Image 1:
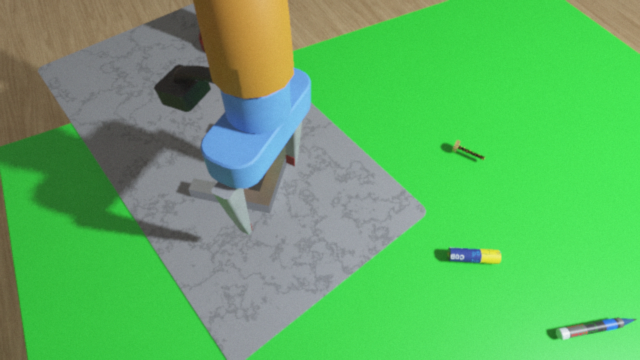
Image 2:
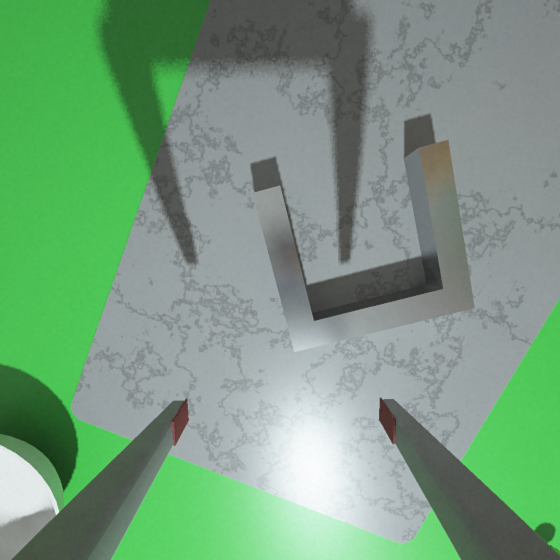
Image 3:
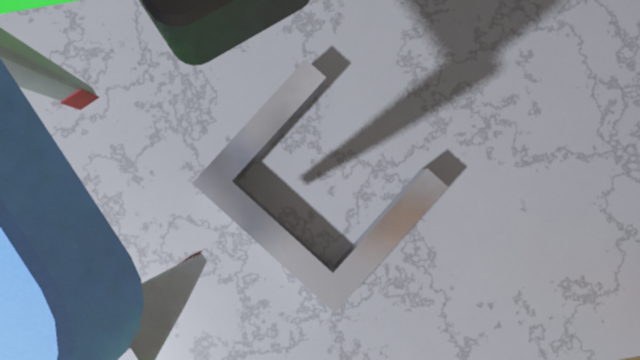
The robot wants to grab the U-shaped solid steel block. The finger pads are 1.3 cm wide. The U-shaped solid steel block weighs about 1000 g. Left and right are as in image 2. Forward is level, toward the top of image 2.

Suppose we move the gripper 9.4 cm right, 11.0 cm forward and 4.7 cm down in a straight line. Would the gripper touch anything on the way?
No
